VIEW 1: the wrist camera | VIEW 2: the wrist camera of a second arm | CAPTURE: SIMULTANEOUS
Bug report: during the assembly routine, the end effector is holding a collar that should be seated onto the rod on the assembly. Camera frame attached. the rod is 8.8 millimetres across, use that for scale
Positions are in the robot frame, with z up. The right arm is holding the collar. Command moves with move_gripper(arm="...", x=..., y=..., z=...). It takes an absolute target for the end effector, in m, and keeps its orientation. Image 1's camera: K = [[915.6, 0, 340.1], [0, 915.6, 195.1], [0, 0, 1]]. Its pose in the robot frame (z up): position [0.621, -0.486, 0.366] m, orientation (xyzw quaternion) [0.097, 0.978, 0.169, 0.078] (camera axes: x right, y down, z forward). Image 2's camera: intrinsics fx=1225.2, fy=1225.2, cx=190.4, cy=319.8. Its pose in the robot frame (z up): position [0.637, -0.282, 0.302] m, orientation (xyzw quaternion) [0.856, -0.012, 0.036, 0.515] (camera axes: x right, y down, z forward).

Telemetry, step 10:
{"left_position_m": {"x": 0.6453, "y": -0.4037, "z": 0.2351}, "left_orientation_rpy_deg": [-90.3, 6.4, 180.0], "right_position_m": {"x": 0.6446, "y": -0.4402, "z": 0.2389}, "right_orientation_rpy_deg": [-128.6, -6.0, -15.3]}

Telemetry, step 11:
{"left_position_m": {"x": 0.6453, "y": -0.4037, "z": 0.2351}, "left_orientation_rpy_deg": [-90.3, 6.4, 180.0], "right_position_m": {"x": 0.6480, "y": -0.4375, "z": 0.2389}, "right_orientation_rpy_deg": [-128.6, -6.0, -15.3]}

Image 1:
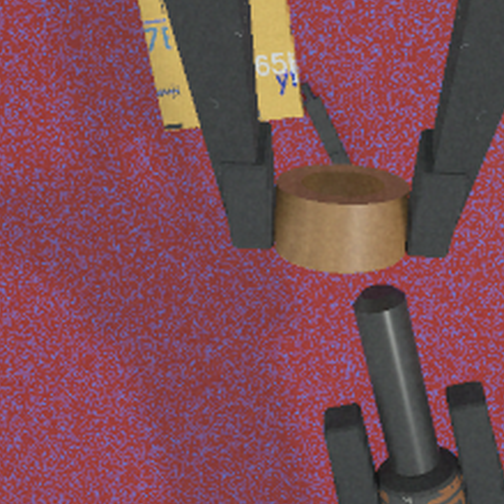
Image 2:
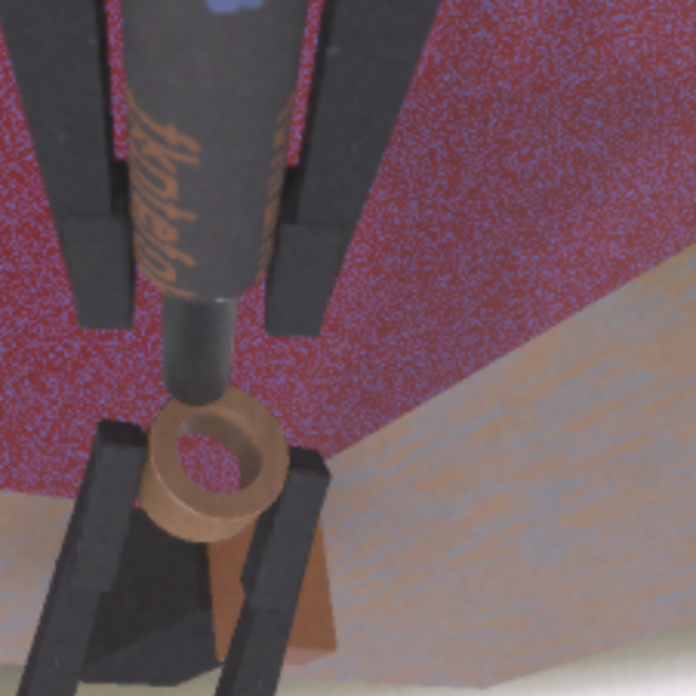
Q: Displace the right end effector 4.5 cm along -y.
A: move_gripper(arm="right", x=0.6480, y=-0.4825, z=0.2389)
